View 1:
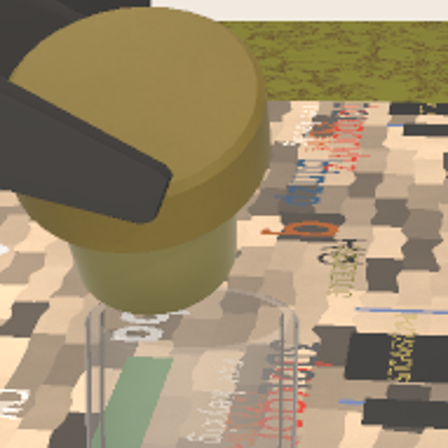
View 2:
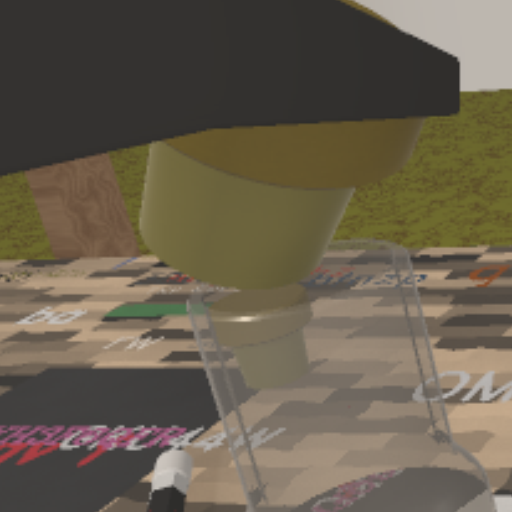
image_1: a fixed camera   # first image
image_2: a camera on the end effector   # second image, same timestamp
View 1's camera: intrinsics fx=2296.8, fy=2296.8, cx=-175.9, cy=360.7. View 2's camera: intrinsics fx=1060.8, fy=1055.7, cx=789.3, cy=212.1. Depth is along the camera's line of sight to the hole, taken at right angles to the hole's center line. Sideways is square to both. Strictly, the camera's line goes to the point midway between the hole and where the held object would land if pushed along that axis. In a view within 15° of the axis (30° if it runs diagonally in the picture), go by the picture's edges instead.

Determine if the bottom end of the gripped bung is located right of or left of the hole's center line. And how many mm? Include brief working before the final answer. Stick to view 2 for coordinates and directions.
Leading end at [235, 235], hole at [300, 274]
Gap along the axis ≈ 7.6 mm
Pushed straight in, it lands at [251, 290]
Its miss has a component of 52.2 px left
Scale that way ≈ 8.54 px/mm
Offset = 52.2 / 8.54 = 6.1 mm
Answer: 6.1 mm left
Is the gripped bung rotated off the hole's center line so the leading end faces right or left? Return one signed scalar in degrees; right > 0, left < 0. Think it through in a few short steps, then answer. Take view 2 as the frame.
Leading end at [235, 235]
10 mm back along its center line: [254, 172]
If it were straight, that would be at [213, 160]
The difference has a component of 37.1 px right
At about 9.12 px/mm, that's 37.1 / 9.12 = 4.1 mm
Its upper end leans asin(4.1 / 10) = 24° that way, so its leading end points left
Answer: -24
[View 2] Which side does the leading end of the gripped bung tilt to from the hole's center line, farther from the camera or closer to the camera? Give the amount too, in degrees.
25° farther
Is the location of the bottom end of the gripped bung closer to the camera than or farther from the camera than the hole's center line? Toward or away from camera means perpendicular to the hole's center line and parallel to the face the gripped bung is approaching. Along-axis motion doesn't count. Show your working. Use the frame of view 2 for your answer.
View 2: leading end at [235, 235], hole at [300, 274]
View 1: leading end at [155, 251], hole at [191, 317]
Let g be the gap along the axis, d the offset away from view 2's camera, and s the offset to the right in view 2
s ≈ -6.1 mm
In view 2 it looks 6.8 mm out along the axis: 0.95 g + 0.3 d + 0.01 s = 6.8
In view 1 it looks -4.7 mm across the axis (right is positive): 0.83 d + 0.55 s = -4.7
Solving: g = 7.7 mm, d = -1.6 mm
Answer: closer
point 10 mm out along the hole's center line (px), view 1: [191, 243]
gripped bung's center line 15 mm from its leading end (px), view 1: [143, 176]
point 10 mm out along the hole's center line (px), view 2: [281, 203]
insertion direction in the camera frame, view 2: [0.10, 0.94, 0.32]
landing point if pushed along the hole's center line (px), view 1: [155, 306]
